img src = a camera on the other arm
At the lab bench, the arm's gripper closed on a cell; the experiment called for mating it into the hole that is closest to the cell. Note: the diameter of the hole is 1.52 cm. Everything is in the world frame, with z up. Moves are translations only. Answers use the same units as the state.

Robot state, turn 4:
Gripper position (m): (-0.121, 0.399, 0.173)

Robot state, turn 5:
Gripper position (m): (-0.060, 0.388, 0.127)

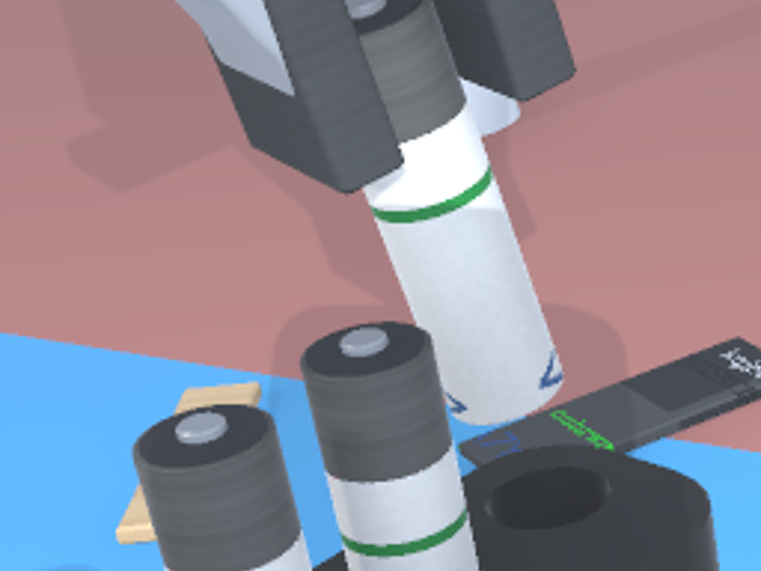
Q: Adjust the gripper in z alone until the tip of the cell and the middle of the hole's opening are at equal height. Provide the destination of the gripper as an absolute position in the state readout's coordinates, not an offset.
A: (-0.060, 0.388, 0.115)
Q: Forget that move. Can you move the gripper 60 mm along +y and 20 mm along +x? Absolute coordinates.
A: (-0.040, 0.448, 0.127)
